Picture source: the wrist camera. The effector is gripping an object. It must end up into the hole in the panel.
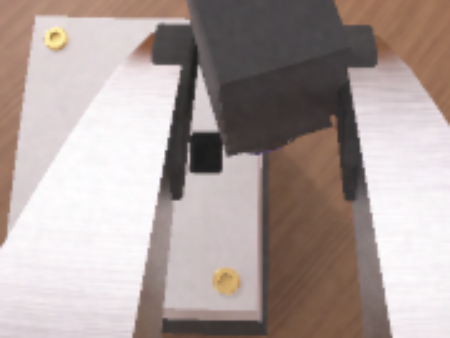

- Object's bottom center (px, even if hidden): [262, 133]
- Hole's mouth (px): [206, 152]
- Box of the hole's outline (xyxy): [188, 130, 223, 173]
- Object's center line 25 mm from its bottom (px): [263, 95]
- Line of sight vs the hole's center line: 16.8 degrees
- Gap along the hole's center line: 3.4 mm
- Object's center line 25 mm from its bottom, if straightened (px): [258, 87]
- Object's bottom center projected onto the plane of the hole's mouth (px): [263, 138]
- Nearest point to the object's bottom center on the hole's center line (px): [204, 147]
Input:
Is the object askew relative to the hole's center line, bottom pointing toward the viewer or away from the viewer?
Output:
Away
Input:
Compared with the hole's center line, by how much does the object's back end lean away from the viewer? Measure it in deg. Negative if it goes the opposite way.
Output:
-3.5
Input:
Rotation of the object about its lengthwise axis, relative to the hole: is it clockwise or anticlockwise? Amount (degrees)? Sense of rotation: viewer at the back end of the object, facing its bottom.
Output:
17.4 degrees anticlockwise
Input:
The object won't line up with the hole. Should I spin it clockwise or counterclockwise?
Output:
Spin it 17.4° clockwise.
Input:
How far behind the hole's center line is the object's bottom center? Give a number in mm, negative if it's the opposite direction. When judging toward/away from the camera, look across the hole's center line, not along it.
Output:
+0.6
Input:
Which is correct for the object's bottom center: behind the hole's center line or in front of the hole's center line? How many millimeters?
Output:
0.6 mm behind
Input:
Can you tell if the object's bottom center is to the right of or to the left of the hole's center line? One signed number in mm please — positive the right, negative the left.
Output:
+11.3
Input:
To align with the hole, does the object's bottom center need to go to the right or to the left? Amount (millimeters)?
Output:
11.3 mm left
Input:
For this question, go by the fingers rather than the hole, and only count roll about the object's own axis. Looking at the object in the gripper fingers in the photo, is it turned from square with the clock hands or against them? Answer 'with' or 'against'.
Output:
against
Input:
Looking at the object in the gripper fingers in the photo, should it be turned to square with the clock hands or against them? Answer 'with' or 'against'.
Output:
with
